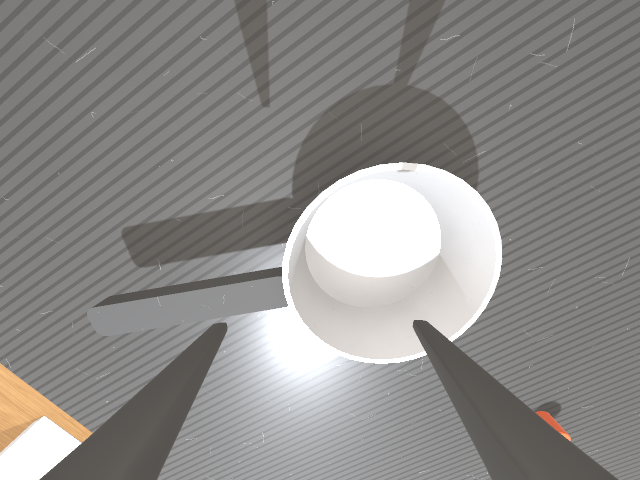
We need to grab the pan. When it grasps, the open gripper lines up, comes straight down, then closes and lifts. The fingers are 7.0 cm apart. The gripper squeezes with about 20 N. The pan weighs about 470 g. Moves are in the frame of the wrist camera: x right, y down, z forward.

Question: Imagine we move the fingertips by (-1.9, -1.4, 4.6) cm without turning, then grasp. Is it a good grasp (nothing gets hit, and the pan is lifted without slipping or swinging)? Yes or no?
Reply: No
